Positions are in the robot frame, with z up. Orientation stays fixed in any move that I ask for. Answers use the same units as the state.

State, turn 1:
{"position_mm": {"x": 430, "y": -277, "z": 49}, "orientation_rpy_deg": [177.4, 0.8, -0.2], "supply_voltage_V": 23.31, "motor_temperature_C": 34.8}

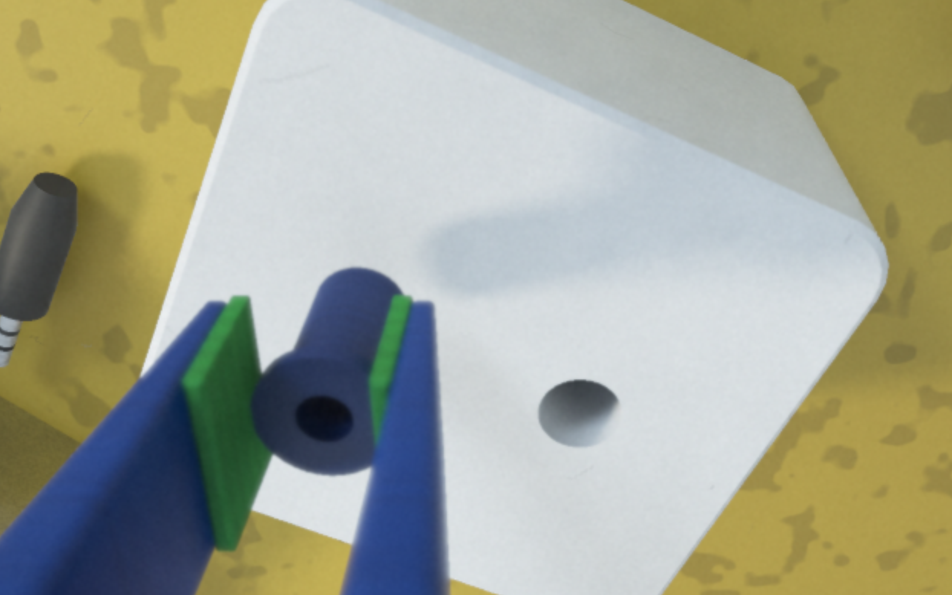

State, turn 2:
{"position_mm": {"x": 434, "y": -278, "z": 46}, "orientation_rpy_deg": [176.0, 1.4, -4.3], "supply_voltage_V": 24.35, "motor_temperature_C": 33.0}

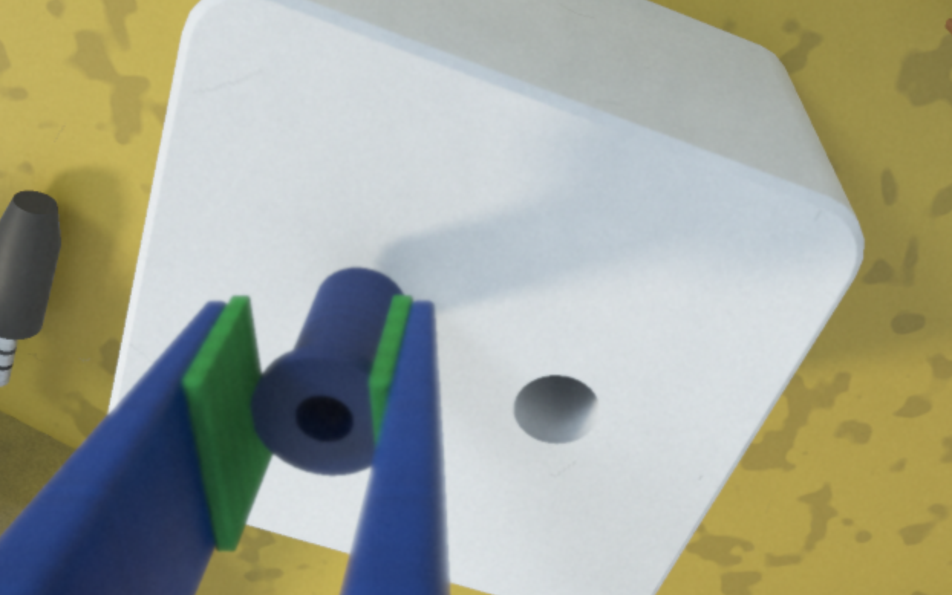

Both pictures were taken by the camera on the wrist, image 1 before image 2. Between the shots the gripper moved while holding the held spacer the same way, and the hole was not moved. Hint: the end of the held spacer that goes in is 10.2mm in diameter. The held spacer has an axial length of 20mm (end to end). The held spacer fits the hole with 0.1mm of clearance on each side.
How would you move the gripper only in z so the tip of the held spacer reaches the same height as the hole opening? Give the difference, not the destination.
{"x": 0, "y": 0, "z": -4}
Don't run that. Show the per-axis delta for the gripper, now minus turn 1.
{"x": 4, "y": -1, "z": -3}
